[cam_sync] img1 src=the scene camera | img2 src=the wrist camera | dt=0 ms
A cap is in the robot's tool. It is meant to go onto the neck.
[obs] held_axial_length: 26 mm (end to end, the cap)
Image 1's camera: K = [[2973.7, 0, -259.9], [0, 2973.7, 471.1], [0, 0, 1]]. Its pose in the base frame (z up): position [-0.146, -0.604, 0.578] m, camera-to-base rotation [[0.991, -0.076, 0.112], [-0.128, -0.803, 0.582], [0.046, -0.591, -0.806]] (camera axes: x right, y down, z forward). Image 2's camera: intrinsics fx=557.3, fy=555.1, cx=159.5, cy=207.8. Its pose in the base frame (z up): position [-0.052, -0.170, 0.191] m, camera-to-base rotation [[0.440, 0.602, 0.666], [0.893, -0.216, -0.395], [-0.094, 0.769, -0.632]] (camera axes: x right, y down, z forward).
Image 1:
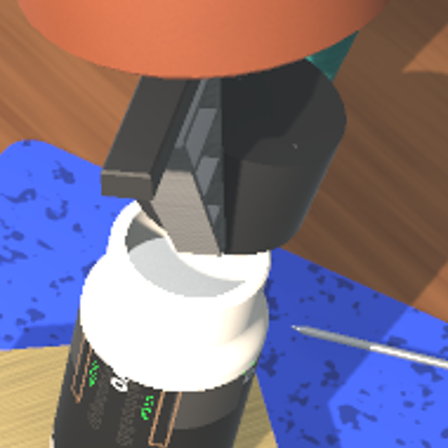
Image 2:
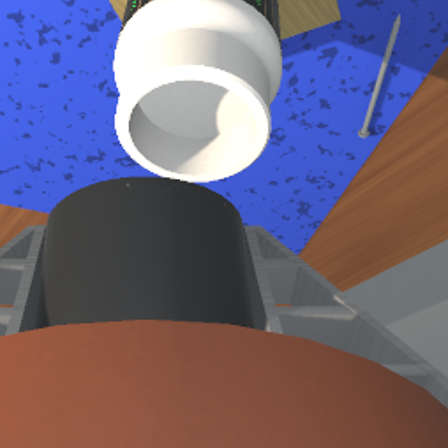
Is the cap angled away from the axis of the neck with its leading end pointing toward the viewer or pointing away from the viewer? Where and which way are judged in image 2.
toward
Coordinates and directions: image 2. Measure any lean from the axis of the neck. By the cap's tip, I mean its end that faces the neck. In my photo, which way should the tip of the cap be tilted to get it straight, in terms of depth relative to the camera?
Away from the camera
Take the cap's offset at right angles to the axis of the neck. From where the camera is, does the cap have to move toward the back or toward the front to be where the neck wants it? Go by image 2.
front
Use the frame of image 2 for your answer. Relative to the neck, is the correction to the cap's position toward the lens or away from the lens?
Toward the lens
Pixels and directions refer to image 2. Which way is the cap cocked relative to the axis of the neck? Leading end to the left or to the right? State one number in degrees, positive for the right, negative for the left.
-6.5
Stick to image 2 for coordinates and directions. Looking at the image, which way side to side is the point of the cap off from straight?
Left
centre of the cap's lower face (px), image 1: (215, 188)
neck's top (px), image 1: (191, 247)
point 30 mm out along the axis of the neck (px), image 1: (215, 151)
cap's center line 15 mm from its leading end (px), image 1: (237, 136)
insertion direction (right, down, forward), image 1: [-0.05, 0.59, 0.81]
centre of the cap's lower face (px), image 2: (145, 232)
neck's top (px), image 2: (191, 131)
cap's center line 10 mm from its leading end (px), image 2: (145, 279)
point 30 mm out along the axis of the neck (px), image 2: (182, 240)
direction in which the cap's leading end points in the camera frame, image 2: [-0.01, -0.84, 0.55]
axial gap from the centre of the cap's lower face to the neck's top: 27.2 mm
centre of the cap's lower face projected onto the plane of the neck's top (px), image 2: (158, 136)
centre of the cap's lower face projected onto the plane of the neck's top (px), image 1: (192, 274)
